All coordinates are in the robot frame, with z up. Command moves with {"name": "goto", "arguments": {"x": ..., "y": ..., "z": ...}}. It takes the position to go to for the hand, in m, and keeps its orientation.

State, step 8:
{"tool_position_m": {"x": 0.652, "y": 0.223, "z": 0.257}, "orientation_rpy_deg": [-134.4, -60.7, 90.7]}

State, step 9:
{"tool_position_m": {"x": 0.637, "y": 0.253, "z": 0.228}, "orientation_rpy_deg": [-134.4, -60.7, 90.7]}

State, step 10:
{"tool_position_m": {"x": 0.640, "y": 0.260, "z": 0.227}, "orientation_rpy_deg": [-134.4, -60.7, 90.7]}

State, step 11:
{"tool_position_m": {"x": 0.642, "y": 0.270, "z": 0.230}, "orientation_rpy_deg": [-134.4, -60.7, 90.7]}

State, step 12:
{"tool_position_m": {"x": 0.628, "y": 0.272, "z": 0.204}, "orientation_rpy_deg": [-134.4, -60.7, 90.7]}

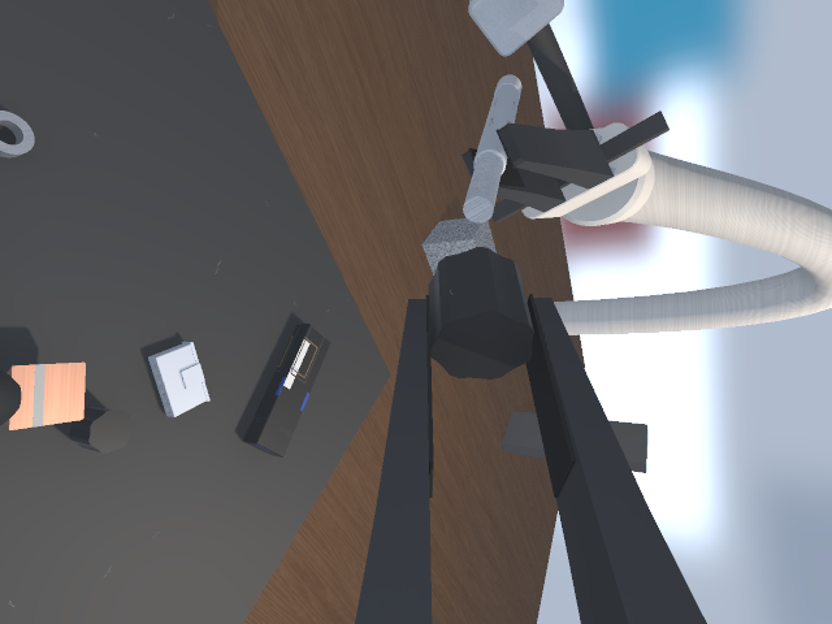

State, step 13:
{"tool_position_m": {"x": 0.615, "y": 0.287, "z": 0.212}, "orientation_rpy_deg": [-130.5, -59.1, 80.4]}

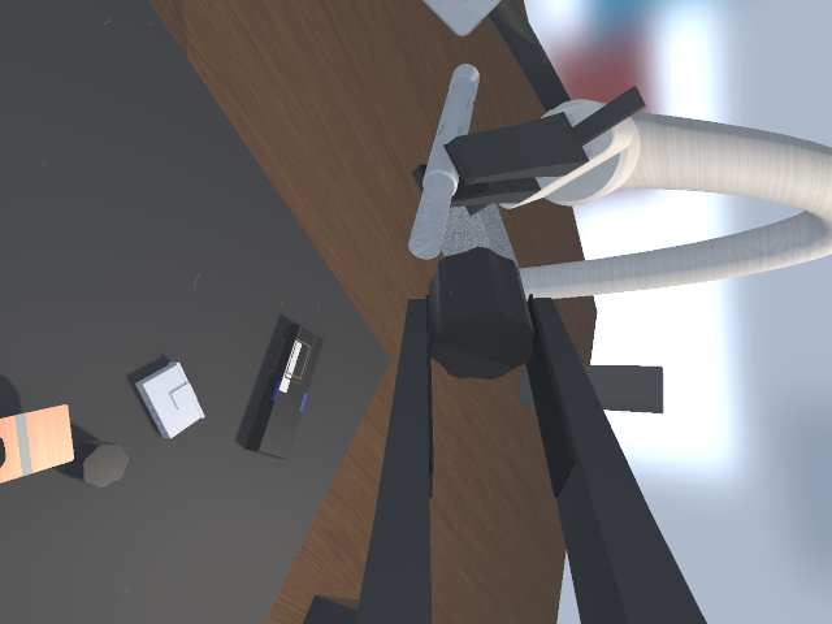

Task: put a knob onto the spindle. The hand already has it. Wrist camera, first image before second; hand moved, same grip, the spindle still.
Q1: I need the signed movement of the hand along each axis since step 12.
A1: {"x": -0.013, "y": 0.015, "z": 0.008}
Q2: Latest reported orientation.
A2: [-130.5, -59.1, 80.4]
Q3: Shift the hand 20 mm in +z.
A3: {"name": "goto", "arguments": {"x": 0.615, "y": 0.287, "z": 0.232}}
